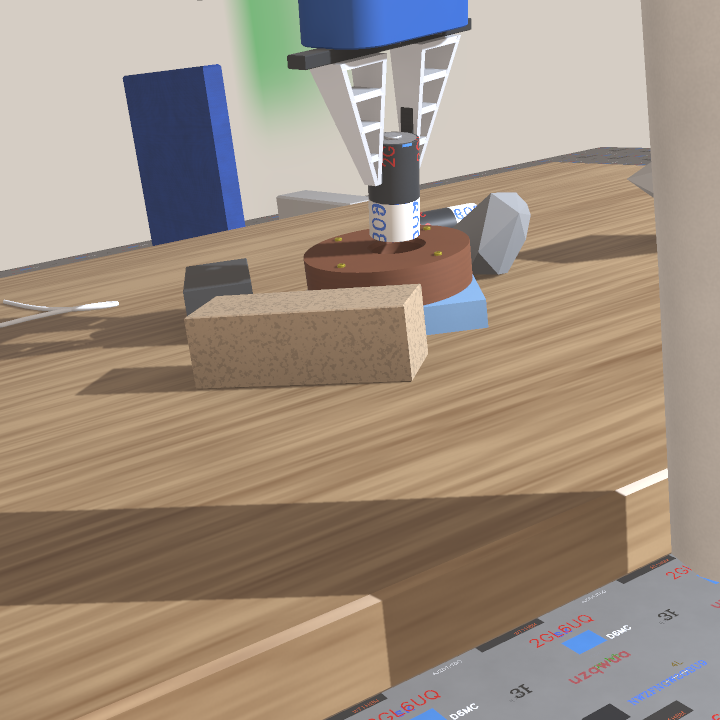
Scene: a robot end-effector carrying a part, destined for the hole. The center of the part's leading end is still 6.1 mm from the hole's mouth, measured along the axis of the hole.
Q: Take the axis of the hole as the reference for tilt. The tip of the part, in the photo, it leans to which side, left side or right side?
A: left
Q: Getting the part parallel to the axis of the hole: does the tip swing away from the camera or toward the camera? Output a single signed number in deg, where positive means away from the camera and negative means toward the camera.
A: -4.9
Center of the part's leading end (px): [394, 234]
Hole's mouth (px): [396, 245]
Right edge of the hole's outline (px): [421, 242]
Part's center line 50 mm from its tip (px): [392, 137]
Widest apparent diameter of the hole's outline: 51 px
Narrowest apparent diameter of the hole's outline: 13 px
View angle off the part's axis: 70.6°
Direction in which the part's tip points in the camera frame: [0.04, 0.90, 0.44]
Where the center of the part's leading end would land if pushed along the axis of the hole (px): [396, 245]
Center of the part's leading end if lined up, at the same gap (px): [395, 234]
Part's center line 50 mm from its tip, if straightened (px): [384, 136]
